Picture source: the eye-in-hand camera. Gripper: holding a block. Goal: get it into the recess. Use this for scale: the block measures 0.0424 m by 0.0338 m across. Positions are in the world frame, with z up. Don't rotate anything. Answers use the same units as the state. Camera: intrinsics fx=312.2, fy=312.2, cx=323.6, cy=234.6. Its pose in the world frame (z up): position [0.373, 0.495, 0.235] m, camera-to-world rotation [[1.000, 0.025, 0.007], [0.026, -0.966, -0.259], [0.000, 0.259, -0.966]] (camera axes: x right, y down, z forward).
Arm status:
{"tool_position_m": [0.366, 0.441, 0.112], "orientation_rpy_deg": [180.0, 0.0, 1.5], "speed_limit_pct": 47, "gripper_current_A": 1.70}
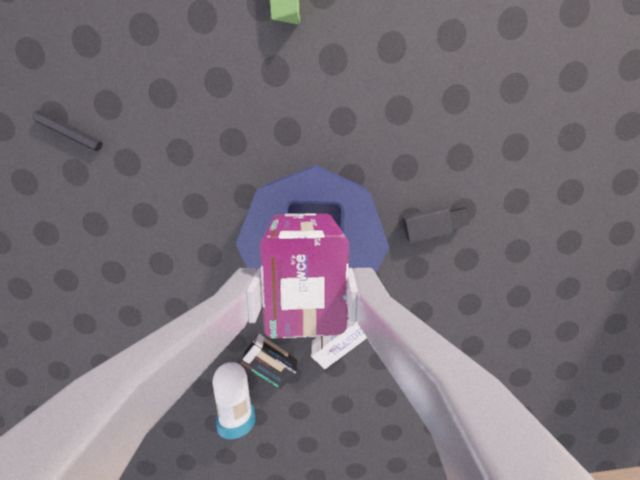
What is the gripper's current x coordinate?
0.366
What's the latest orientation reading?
[180.0, 0.0, 1.5]
